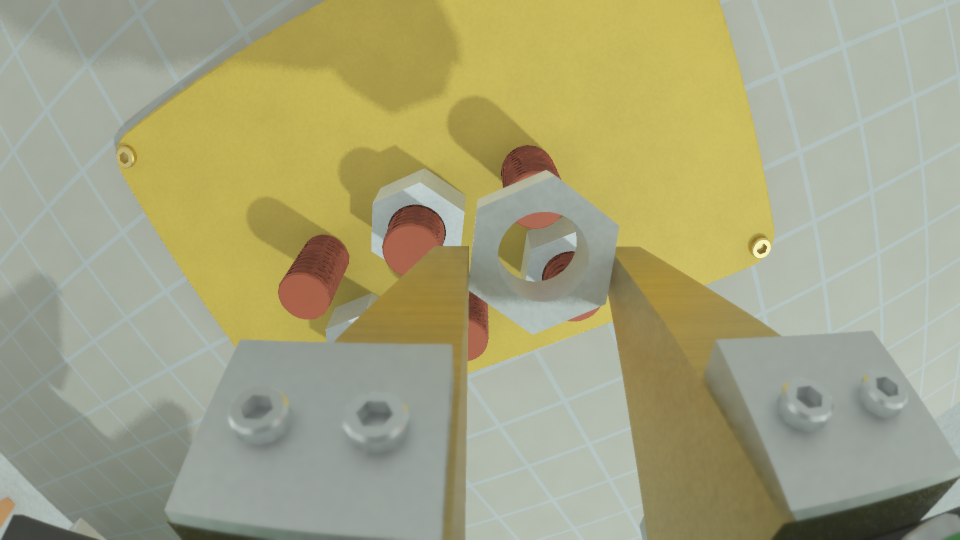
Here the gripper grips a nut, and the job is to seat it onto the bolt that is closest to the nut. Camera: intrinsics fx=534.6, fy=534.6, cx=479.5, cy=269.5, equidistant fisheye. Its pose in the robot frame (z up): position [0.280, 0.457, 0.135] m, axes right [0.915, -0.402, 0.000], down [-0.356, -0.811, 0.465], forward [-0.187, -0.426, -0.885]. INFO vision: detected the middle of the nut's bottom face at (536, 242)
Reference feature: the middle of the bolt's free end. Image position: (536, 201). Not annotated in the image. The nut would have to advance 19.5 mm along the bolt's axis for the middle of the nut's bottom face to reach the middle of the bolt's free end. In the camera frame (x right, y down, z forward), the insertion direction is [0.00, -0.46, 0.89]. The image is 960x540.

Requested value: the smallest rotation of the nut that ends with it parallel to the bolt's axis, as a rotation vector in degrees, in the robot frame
[12, -5, 0]
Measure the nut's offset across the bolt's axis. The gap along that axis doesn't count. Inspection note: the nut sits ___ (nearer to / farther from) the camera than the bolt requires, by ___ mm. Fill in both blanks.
Nearer to, 1 mm
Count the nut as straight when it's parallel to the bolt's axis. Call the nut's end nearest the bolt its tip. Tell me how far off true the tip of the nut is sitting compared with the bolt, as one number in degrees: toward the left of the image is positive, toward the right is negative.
3°
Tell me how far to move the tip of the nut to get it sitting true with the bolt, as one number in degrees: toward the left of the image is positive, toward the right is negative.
-3°
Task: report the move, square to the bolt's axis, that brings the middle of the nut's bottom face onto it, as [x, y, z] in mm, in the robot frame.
[1.5, -1.3, 0.0]
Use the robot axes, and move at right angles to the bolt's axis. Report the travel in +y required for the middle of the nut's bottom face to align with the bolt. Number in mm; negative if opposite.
-1
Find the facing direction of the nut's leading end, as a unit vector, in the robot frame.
[-0.08, -0.21, -0.97]
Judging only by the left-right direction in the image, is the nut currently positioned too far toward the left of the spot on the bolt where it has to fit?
Yes
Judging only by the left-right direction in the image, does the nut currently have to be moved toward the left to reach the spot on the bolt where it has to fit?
No
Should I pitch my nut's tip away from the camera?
No.
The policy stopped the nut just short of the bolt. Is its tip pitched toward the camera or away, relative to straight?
Its tip is pitched away from the camera.
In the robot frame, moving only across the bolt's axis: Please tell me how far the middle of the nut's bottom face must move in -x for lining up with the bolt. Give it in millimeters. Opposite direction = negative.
-2
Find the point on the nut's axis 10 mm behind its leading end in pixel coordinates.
(543, 257)
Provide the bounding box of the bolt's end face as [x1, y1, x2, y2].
[505, 171, 567, 229]
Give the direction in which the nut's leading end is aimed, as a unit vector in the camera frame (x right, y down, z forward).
[0.01, -0.25, 0.97]
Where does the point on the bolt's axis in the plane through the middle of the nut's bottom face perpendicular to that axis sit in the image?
(548, 245)
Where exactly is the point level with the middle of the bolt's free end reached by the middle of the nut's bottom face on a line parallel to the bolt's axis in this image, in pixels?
(526, 198)
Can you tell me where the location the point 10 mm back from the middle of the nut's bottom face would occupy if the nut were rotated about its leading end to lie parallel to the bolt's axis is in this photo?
(543, 273)
